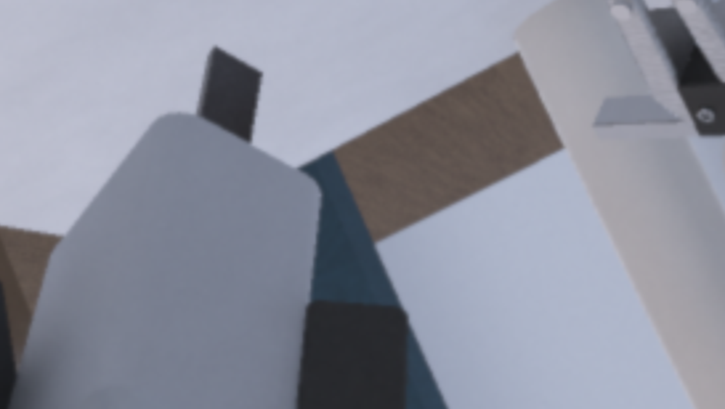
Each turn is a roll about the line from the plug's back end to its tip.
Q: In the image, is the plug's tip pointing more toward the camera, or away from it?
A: Away
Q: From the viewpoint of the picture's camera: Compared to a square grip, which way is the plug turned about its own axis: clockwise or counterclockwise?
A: Clockwise
